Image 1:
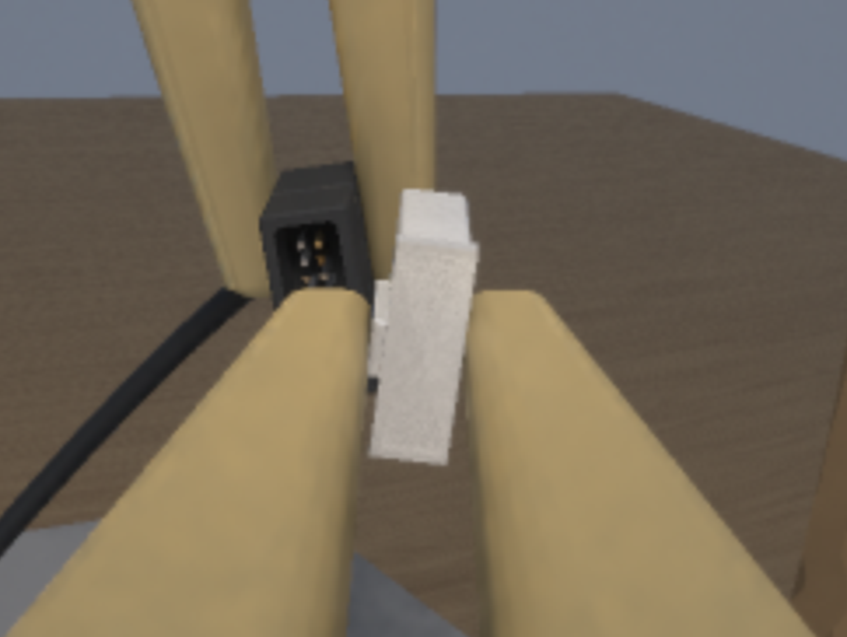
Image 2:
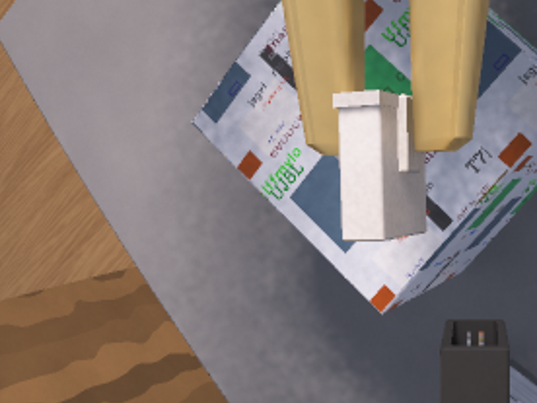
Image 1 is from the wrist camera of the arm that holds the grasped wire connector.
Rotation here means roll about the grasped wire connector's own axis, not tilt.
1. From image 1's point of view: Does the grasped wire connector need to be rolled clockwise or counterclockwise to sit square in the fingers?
counterclockwise
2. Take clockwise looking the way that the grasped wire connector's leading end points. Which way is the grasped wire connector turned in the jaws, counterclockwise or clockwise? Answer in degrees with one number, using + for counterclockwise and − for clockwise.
-7
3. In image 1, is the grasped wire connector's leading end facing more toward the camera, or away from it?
away
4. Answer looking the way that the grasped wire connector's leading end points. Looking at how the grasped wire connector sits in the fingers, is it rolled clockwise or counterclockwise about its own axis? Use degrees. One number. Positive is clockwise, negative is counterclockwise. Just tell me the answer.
7
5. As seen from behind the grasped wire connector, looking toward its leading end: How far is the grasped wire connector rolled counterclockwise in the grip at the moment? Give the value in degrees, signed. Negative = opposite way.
-7
